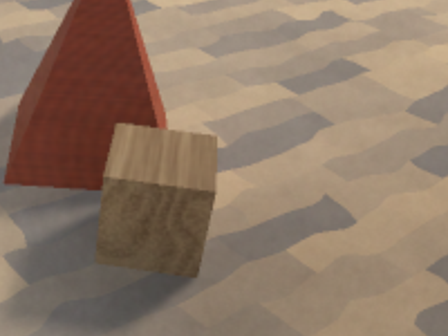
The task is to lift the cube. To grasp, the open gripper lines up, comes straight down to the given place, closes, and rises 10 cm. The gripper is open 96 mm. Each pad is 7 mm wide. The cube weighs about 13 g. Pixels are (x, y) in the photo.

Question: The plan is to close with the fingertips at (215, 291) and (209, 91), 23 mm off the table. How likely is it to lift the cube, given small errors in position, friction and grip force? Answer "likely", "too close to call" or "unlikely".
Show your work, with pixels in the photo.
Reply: Way in: clear.
The fingers overlap it by 5 mm from their tips.
Width at the pads: 27 mm
Once gripped, the pads press on it head-on.
Weight: about 13 g
Center of mass: (156, 199), 13 mm horizontally from the middle of where it's gripped
The pads can hold that.
Answer: likely
